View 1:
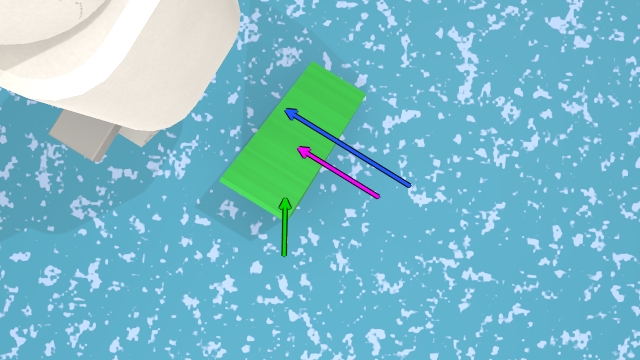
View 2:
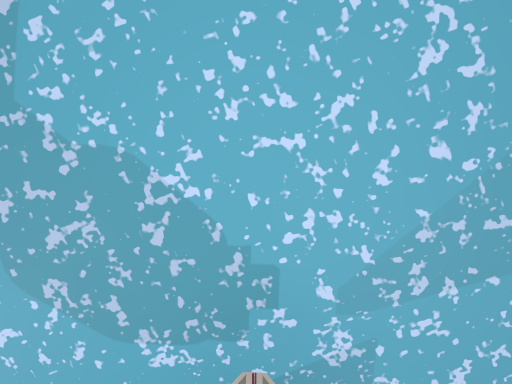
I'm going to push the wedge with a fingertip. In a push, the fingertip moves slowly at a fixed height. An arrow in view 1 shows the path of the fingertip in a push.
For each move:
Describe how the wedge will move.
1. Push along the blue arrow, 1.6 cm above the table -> It slides, and turns counterclockwise by about 45° (seen from above).
